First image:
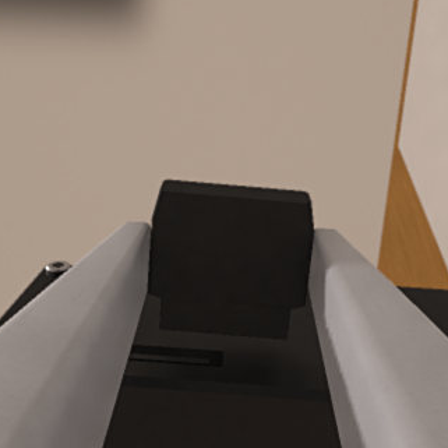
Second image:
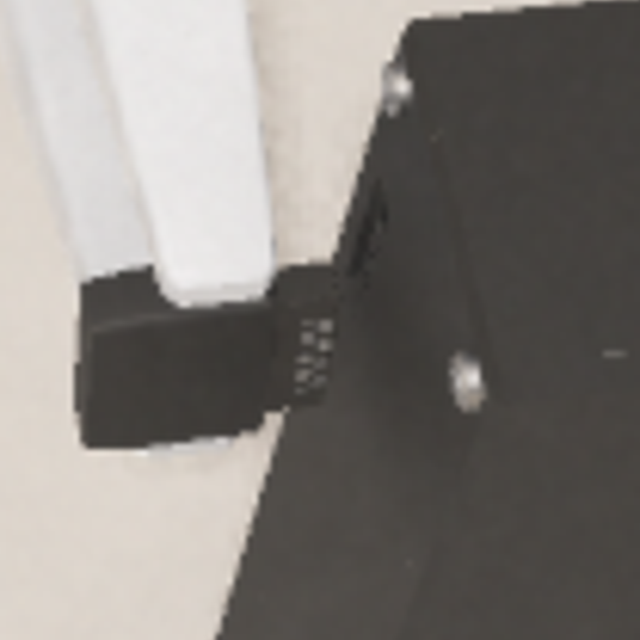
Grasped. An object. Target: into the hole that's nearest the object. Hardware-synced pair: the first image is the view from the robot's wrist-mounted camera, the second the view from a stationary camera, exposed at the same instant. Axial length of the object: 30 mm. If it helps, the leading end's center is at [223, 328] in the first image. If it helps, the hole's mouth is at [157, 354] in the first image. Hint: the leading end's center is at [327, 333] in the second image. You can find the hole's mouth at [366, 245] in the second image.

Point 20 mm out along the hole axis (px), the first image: [158, 260]
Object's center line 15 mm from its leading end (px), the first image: [229, 260]
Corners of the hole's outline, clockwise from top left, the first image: [96, 341], [224, 351], [222, 367], [88, 357]
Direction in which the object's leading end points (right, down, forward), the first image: [-0.09, 0.98, 0.19]
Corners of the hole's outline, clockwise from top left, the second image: [378, 171], [388, 214], [355, 317], [345, 275]
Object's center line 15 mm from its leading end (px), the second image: [203, 350]
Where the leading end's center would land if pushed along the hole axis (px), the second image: [359, 330]
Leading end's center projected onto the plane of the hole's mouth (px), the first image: [222, 345]
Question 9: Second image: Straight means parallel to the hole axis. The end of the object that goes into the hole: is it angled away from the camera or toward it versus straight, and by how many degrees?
Toward the camera, 3°
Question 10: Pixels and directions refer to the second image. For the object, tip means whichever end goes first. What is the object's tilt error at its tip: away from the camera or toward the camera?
The tip is off by 3° toward the camera.
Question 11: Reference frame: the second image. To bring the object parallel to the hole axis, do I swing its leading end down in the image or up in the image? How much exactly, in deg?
1° down
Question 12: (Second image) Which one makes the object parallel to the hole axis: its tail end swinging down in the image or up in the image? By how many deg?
1° up
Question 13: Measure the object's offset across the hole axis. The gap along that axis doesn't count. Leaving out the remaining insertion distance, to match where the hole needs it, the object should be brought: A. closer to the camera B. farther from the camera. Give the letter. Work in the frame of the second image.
A
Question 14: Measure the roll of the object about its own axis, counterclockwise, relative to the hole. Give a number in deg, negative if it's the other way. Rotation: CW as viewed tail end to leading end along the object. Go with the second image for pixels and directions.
4
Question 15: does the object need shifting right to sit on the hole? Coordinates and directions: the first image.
no
